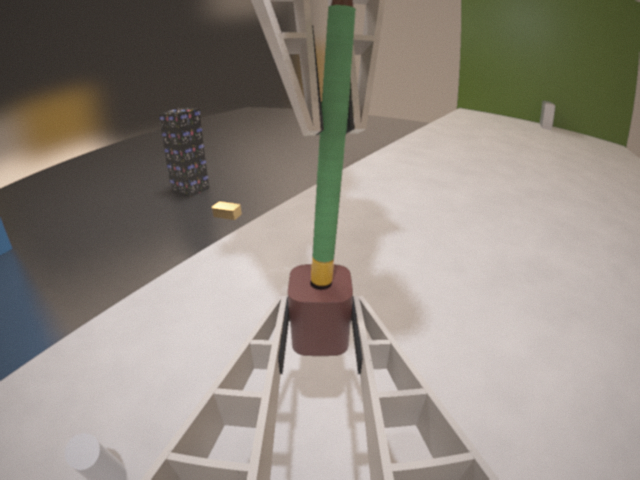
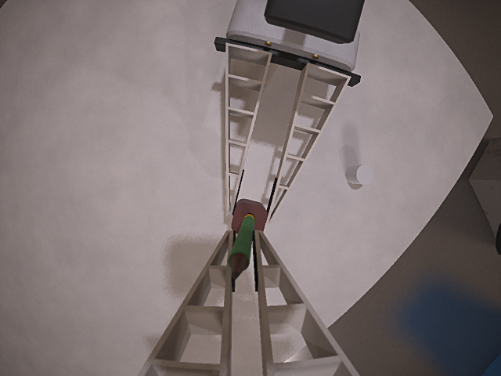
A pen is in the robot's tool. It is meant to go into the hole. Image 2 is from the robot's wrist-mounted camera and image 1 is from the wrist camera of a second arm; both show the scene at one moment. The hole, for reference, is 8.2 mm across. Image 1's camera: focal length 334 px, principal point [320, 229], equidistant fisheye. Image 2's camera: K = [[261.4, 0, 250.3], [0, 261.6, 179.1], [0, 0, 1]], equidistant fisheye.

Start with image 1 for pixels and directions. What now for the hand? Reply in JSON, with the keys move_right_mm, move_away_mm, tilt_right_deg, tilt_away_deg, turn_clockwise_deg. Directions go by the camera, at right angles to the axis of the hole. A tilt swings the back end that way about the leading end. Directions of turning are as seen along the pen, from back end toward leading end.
{"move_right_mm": -0.1, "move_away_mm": 0.0, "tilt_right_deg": -4, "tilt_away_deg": -1, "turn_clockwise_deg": 0}
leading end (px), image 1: [321, 281]
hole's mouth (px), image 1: [321, 283]
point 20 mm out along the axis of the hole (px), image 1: [321, 235]
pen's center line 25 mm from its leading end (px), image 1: [326, 218]
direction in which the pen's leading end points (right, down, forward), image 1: [-0.06, 0.89, 0.46]
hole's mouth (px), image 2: [249, 218]
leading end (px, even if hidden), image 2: [249, 219]
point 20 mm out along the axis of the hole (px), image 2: [250, 224]
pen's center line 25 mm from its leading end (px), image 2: [247, 226]
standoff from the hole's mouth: 1.0 mm
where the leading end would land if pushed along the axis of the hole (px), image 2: [249, 218]
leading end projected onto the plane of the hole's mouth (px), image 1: [321, 283]
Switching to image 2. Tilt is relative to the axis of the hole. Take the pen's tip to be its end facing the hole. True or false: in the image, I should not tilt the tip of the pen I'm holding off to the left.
False
